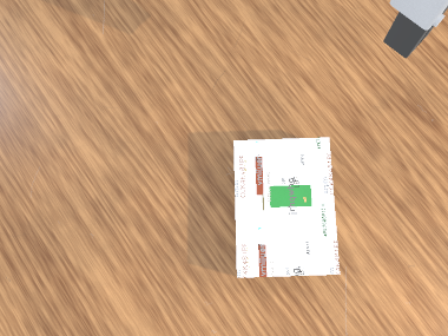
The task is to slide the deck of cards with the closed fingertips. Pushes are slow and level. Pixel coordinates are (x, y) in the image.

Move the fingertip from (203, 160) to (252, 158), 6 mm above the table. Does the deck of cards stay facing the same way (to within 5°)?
No
